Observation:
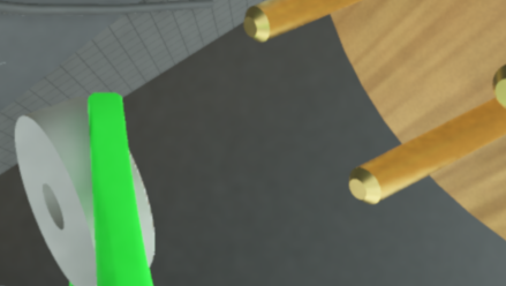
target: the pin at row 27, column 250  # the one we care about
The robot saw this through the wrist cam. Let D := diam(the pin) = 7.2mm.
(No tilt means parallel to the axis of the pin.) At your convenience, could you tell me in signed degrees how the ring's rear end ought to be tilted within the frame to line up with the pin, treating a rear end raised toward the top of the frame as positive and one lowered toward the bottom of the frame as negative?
-3°
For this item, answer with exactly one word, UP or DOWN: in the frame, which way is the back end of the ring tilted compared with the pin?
UP
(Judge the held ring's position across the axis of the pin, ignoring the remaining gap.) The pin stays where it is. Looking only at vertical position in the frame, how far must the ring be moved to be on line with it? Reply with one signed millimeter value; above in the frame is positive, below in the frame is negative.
+16.1 mm
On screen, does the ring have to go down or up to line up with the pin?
Up
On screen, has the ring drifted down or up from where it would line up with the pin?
Down
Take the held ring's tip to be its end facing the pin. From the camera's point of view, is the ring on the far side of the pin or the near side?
The near side
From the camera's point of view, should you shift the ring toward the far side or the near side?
The far side
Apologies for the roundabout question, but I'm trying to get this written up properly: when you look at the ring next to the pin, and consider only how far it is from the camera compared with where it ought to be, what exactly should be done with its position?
Move it farther from the camera
